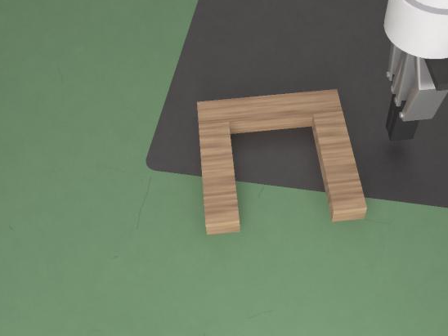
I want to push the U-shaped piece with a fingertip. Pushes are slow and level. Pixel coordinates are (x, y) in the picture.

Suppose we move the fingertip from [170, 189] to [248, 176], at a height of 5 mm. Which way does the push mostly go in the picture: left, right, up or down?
right

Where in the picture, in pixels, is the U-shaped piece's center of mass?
[274, 146]

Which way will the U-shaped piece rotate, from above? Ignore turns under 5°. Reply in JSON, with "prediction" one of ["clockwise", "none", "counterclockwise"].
{"prediction": "counterclockwise"}
